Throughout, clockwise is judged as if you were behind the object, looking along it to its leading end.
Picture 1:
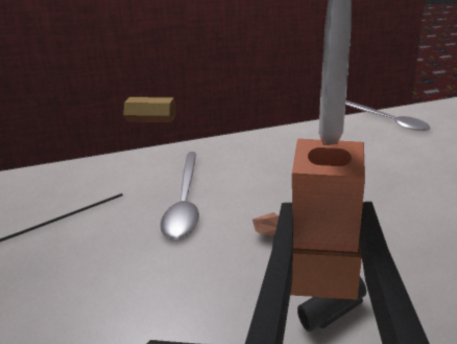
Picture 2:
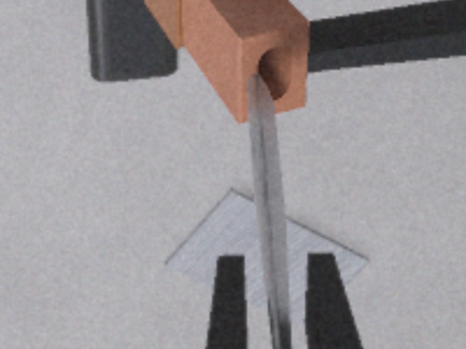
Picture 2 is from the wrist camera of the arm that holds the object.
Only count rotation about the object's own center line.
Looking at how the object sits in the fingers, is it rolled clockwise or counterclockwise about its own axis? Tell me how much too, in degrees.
Counterclockwise, 29°
